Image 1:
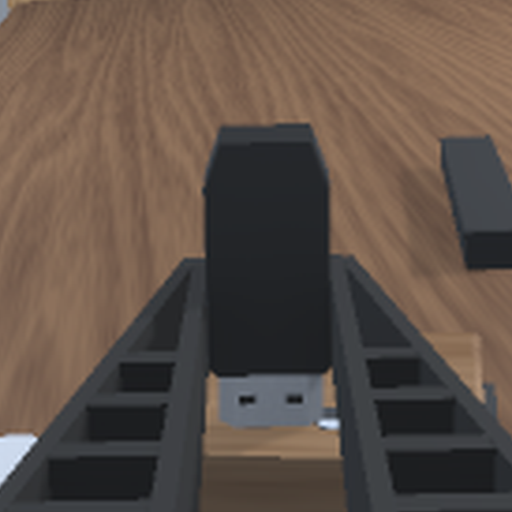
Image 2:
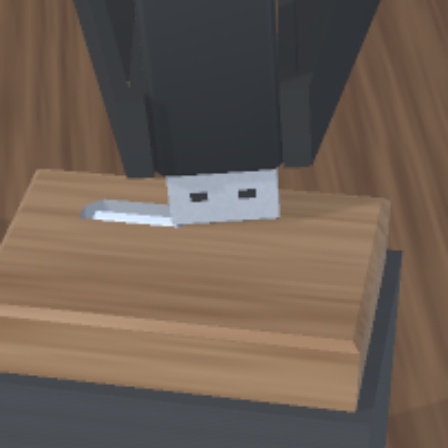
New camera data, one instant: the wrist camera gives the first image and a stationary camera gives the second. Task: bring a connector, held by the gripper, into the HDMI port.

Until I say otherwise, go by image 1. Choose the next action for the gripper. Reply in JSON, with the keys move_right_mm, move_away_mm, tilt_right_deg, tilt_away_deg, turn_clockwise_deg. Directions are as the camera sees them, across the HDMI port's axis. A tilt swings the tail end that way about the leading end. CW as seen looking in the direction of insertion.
{"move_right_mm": 12.0, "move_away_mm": -1.1, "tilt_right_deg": -4, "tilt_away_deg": 0, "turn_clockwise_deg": 10}
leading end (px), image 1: [271, 417]
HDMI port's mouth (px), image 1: [360, 419]
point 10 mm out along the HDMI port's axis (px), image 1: [355, 352]
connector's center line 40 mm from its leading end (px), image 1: [265, 137]
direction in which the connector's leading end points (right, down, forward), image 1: [0.02, 0.97, 0.22]
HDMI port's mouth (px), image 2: [135, 212]
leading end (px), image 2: [225, 212]
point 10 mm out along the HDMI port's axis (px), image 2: [131, 147]
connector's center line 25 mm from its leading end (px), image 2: [209, 40]
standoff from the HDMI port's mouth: 0.6 mm
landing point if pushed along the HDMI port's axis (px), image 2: [225, 216]
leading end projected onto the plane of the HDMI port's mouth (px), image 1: [271, 421]
